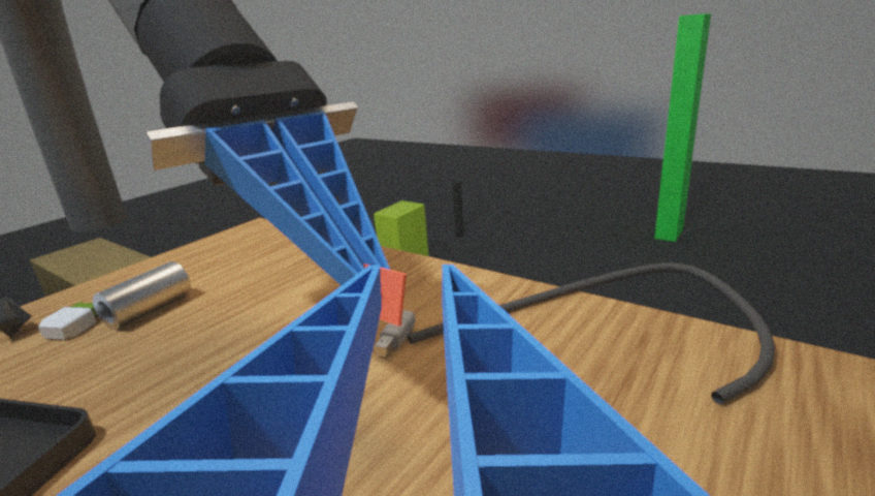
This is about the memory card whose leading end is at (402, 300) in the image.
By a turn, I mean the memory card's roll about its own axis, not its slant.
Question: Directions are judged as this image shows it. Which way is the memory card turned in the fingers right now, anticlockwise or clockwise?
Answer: clockwise

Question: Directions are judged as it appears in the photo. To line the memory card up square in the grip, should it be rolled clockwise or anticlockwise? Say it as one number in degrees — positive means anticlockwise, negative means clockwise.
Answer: 20
